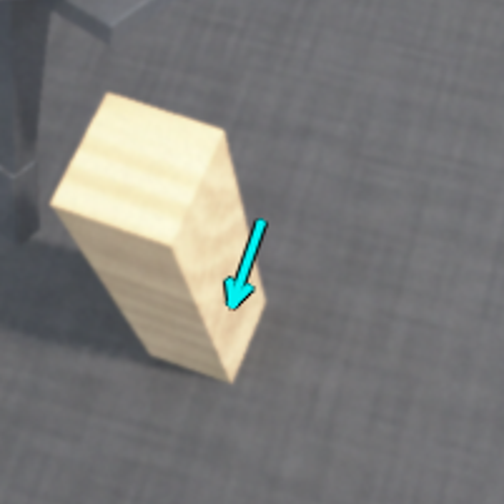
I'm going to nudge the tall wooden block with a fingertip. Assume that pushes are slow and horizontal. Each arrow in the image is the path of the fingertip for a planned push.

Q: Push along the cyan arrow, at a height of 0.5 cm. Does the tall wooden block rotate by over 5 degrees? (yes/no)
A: yes
